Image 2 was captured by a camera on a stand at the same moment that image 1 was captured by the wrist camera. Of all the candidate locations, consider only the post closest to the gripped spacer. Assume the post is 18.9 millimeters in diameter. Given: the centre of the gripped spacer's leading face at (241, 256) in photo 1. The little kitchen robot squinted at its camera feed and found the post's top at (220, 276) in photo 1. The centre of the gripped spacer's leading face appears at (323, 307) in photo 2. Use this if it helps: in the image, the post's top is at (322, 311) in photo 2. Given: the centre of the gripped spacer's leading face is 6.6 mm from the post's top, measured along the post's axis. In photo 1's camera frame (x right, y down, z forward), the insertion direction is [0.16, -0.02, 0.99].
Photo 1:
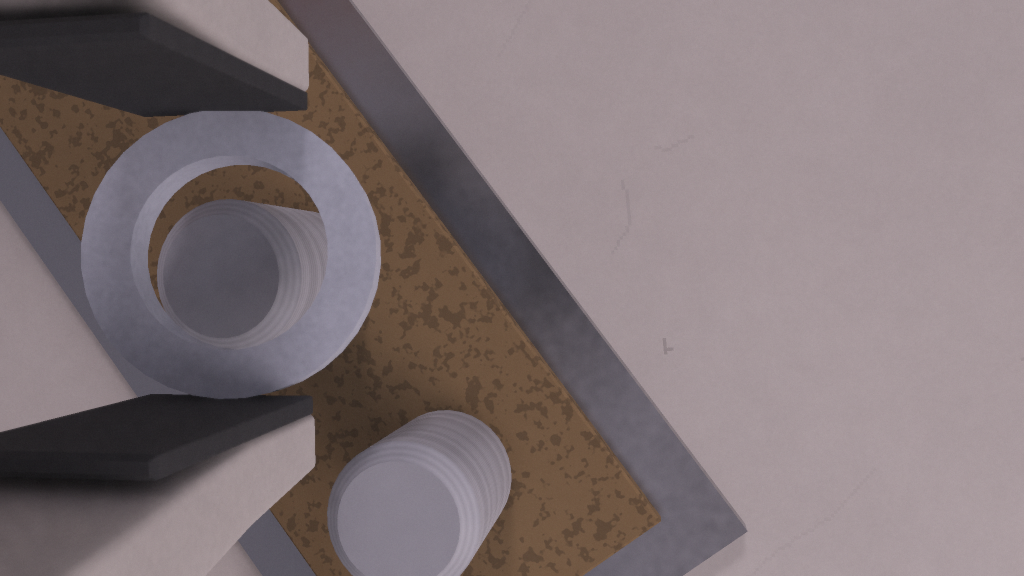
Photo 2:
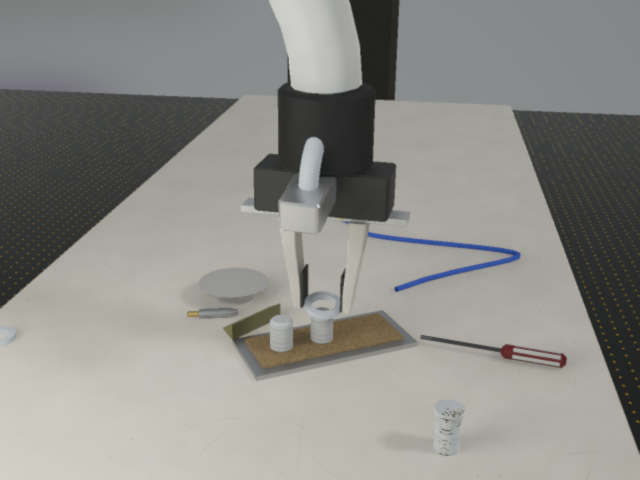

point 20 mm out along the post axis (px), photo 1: (123, 278)
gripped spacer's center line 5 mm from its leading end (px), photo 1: (229, 252)
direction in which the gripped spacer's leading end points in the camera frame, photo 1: [-0.04, 0.06, 1.00]
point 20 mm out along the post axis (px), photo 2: (322, 289)
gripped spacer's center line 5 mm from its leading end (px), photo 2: (323, 302)
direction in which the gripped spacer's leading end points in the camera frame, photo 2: [-0.04, 0.83, 0.56]
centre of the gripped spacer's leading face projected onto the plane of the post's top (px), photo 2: (323, 314)
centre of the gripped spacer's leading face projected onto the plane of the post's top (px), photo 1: (266, 257)
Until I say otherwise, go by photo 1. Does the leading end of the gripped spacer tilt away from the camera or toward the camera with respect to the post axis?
away
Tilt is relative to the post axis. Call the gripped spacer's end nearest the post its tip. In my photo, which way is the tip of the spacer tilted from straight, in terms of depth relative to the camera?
Away from the camera
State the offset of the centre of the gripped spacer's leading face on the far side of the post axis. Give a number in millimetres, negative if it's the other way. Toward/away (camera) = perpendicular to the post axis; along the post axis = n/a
-6
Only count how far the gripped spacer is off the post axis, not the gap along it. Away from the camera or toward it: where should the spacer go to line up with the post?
Away from it
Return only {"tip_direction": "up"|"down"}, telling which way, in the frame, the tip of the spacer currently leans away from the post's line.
{"tip_direction": "down"}
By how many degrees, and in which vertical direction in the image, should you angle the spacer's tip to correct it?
4.7° up
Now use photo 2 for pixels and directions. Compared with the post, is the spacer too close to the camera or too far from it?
Too close
